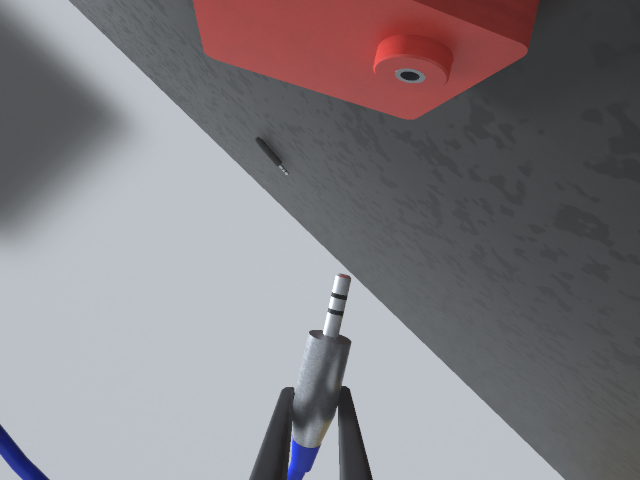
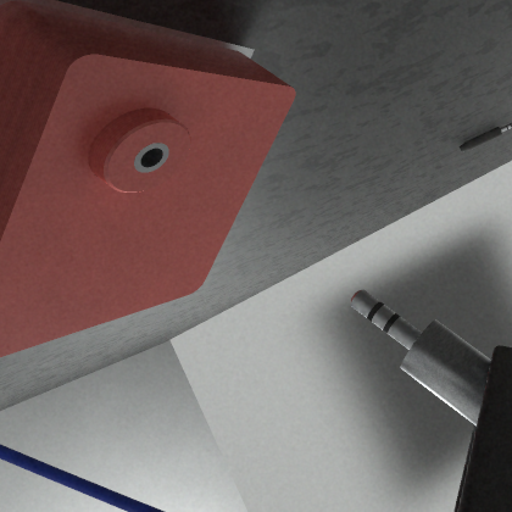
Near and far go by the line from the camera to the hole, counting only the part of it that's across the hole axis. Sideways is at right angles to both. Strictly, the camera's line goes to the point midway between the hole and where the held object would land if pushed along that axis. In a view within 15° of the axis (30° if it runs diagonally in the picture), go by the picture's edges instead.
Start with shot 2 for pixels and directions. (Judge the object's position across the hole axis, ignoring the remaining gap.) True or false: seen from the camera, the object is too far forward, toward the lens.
False
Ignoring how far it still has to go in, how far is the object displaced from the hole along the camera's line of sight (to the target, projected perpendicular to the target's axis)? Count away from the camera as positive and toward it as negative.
+7.1 mm
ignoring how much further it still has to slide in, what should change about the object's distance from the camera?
make it closer
